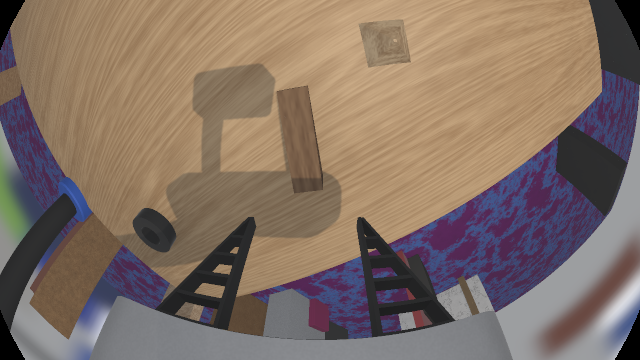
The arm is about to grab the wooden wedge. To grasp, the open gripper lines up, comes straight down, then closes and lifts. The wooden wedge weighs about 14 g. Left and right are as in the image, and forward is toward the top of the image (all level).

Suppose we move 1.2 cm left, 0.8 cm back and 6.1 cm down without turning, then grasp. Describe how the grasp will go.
It's held firmly, and lifts cleanly.

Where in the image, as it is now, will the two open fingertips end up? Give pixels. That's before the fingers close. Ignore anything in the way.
(261, 178) and (331, 177)

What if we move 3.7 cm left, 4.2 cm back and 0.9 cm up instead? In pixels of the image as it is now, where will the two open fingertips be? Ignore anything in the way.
(217, 269) and (295, 276)

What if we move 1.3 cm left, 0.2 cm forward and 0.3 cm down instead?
(235, 215) and (333, 217)
